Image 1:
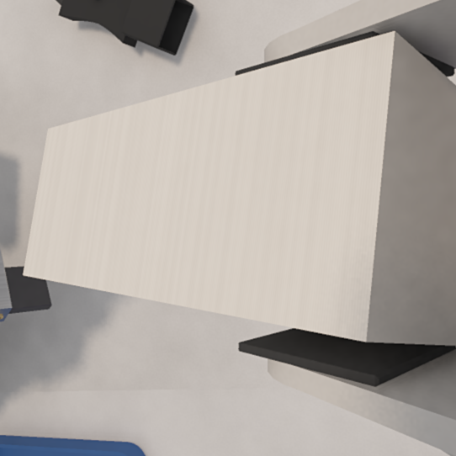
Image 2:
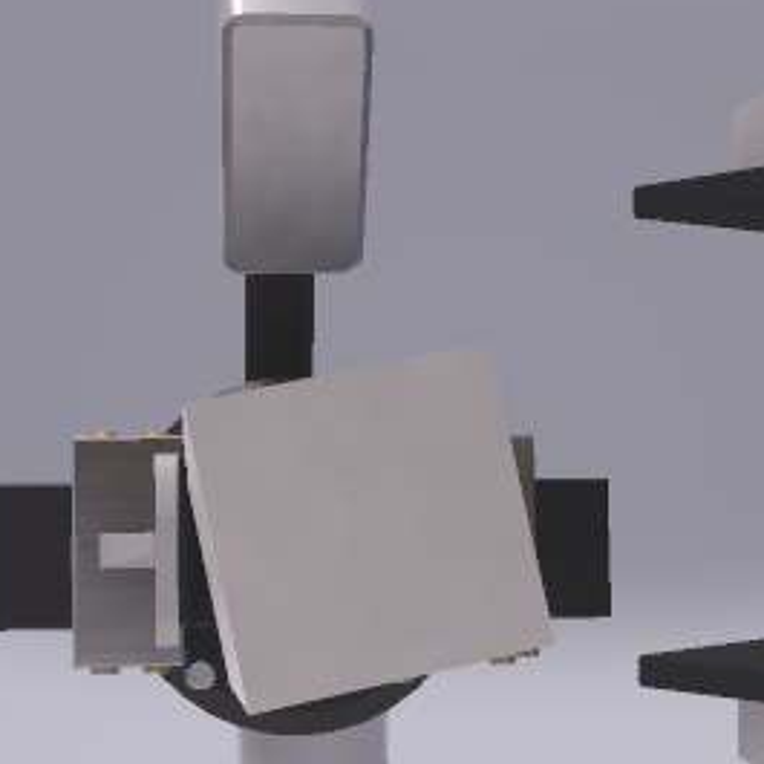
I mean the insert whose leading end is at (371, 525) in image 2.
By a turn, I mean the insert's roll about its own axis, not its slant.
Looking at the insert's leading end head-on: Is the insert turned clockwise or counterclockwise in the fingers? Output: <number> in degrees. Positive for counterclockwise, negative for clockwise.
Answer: 11
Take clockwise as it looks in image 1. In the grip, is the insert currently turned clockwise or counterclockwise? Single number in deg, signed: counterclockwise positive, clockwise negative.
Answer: -11
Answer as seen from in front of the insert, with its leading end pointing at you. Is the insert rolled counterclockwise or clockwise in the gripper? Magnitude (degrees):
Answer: counterclockwise, 11 deg
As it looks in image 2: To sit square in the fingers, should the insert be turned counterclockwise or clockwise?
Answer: clockwise
